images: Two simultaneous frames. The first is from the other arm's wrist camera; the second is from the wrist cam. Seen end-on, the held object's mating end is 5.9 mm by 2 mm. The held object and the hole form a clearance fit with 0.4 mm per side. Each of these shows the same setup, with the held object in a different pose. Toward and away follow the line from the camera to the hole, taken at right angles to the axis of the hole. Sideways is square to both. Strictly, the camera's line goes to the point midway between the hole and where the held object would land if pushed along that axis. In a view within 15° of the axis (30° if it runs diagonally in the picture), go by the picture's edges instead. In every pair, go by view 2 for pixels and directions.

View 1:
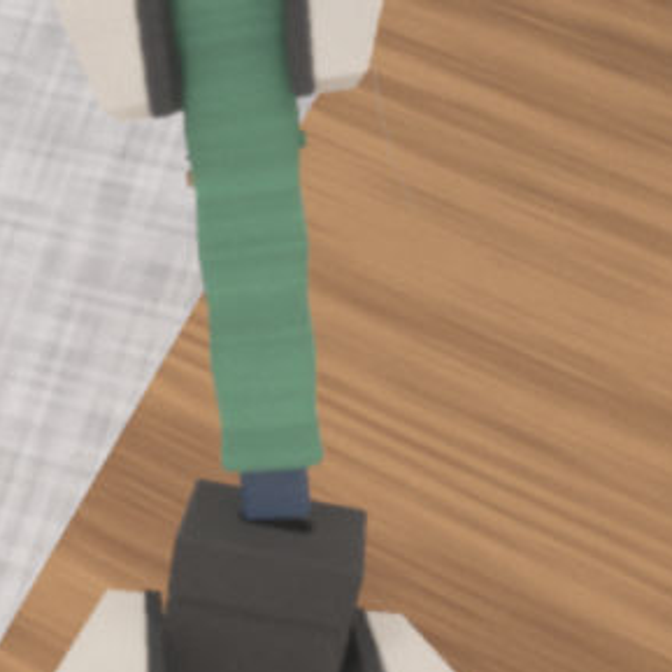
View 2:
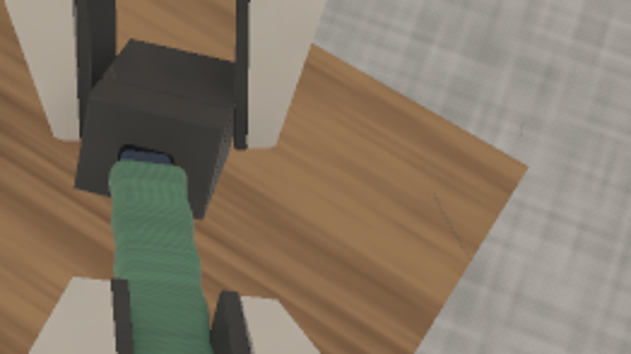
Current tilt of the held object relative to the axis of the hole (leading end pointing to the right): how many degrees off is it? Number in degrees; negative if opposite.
-16
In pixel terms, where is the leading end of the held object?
(145, 159)
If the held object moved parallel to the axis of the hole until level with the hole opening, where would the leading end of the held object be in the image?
(146, 156)
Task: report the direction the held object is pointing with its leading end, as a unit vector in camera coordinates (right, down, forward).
[0.02, -0.58, 0.81]

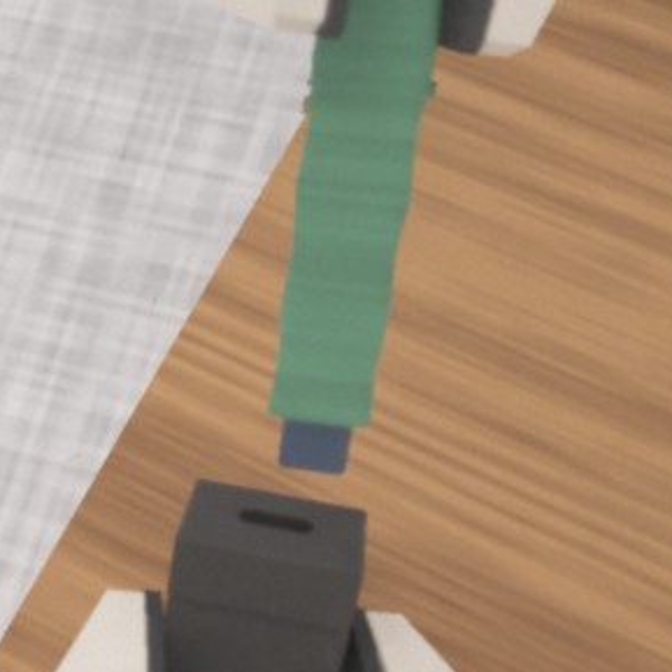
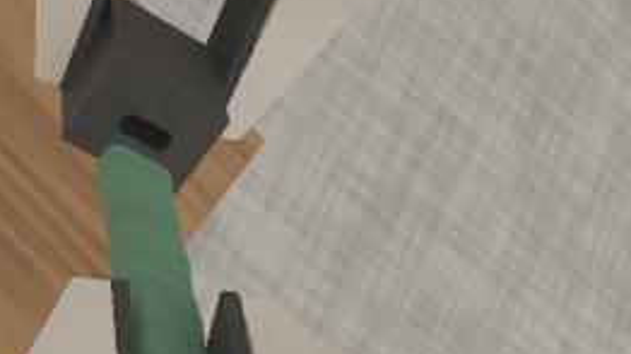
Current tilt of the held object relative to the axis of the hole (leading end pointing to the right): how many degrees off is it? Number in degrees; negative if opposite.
-2
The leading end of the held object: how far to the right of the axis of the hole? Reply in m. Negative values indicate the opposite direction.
-0.002
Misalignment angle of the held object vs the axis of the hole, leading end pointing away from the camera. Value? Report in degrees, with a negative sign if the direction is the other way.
-3
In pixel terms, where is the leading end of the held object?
(130, 150)
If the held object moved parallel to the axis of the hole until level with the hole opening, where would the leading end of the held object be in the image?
(128, 129)
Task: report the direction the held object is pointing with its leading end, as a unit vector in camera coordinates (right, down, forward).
[-0.02, -0.61, 0.79]

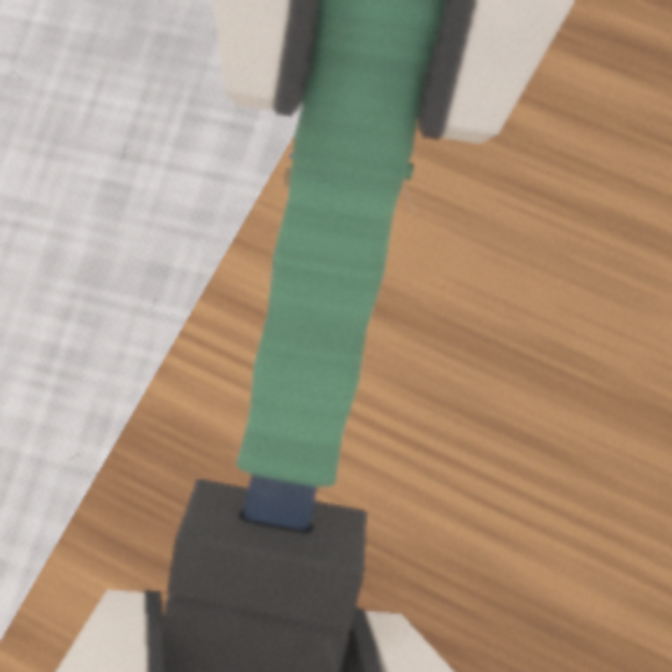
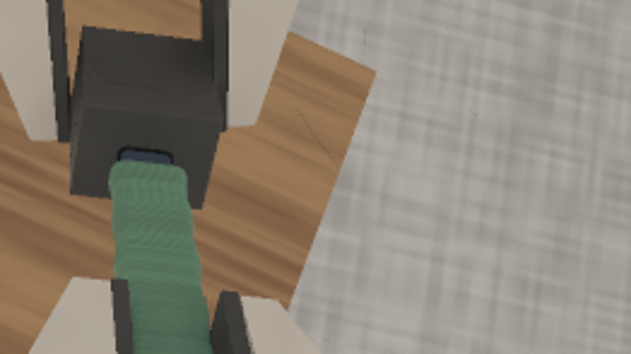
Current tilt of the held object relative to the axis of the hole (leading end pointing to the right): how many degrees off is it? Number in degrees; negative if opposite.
0
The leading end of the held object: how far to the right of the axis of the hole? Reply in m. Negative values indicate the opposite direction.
0.000
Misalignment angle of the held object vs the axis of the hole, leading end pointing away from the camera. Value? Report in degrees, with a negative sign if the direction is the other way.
0
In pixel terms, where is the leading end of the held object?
(145, 159)
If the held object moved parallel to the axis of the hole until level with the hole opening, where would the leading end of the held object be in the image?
(145, 159)
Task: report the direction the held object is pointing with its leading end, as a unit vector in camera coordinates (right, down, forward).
[0.02, -0.58, 0.81]

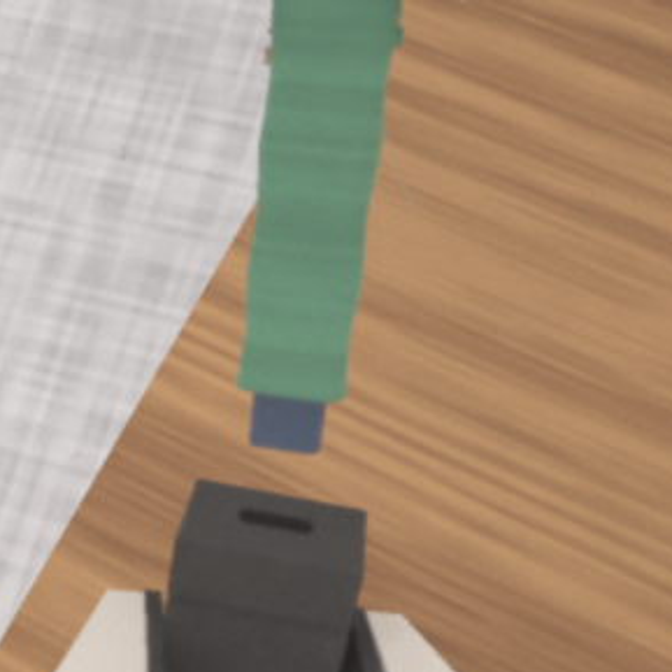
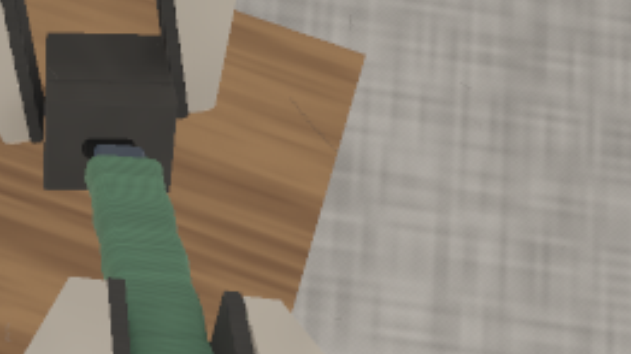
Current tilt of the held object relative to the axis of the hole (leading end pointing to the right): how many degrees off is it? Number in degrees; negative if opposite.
-4
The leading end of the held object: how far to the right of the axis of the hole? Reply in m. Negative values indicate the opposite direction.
0.001
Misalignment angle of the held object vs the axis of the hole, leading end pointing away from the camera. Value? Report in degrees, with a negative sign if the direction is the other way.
-3
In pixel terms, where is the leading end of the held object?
(118, 152)
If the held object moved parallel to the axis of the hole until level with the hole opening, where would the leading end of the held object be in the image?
(115, 120)
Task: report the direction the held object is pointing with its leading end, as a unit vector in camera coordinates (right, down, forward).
[-0.06, -0.60, 0.80]

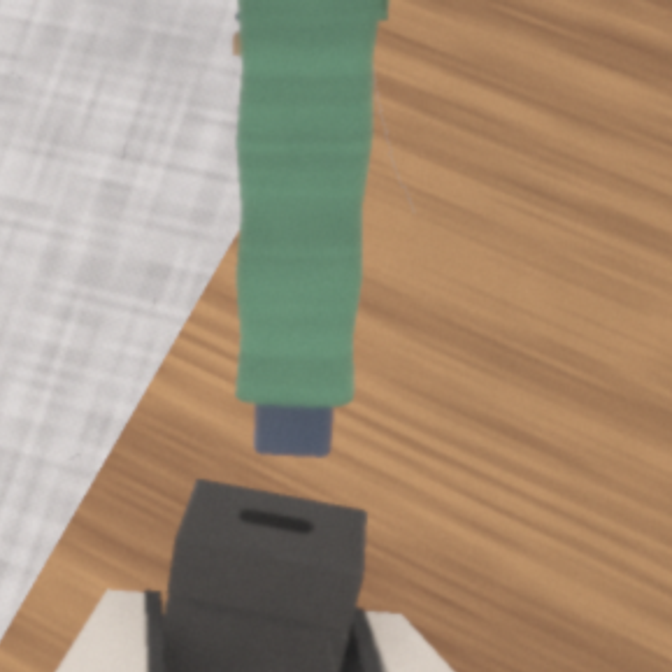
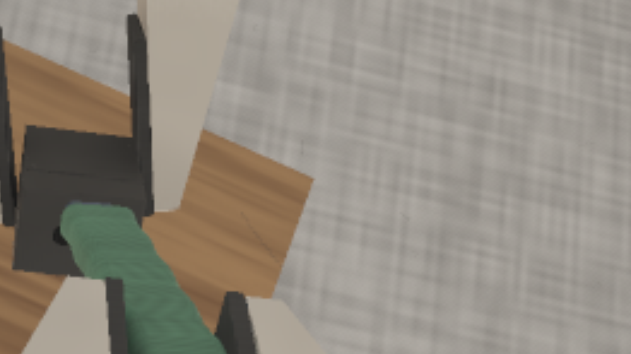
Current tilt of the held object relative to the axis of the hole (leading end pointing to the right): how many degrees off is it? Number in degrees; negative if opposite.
-9
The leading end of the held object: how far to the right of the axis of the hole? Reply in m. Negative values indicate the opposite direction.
0.002
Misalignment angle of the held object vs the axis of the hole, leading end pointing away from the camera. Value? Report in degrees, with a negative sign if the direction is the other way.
5
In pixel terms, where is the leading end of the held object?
(89, 209)
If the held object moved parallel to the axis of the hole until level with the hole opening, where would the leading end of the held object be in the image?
(86, 175)
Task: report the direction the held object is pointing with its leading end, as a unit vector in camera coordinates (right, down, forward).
[-0.15, -0.40, 0.90]
